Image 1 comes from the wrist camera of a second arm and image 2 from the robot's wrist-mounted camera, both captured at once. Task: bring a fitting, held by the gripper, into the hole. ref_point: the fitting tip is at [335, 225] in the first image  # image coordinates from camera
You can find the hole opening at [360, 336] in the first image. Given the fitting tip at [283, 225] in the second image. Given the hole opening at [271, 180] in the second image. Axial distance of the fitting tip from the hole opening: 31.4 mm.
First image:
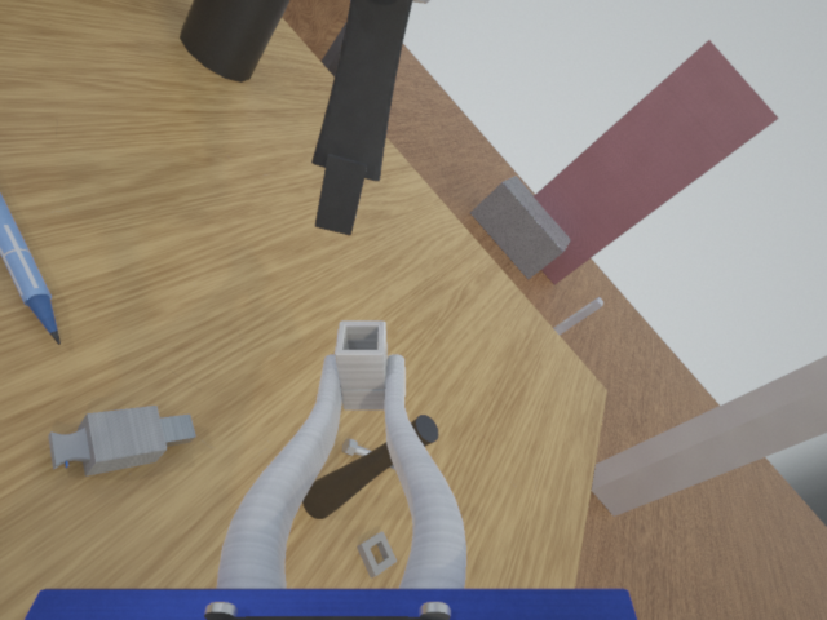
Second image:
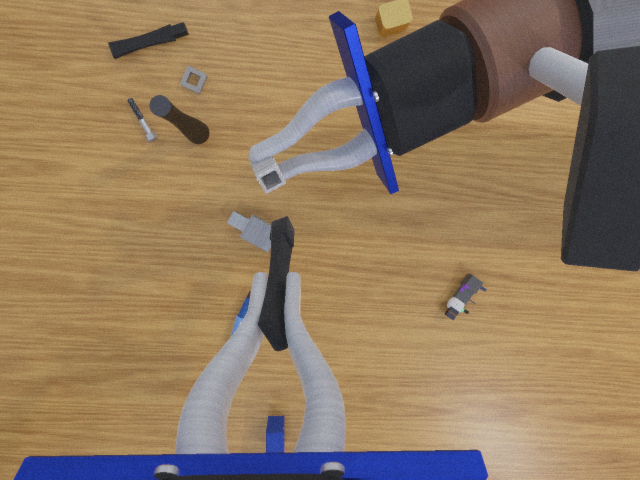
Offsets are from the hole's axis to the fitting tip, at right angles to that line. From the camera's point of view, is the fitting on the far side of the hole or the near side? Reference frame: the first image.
The far side
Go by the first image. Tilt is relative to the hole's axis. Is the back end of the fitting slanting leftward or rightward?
It slants rightward.
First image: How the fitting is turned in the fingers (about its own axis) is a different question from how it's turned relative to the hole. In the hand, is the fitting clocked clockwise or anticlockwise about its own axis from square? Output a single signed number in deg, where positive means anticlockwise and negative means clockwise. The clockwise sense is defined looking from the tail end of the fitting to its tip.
21
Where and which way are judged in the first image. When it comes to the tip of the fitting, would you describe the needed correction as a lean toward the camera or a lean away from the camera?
Away
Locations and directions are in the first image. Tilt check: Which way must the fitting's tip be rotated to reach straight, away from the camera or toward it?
The tip must be rotated 9° away from the camera.
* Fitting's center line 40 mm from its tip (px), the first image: [376, 24]
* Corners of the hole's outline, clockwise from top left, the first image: [345, 324], [378, 324], [377, 348], [342, 349]
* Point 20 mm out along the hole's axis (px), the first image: [354, 275]
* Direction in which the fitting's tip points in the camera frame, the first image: [-0.27, 0.83, 0.49]
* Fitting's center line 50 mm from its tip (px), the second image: [277, 293]
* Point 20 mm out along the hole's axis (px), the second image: [280, 202]
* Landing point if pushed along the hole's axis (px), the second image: [268, 189]
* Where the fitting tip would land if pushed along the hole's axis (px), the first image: [347, 326]
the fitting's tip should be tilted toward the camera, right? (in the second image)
yes
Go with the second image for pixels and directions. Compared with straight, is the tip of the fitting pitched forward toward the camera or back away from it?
The tip is pitched back away from the camera.
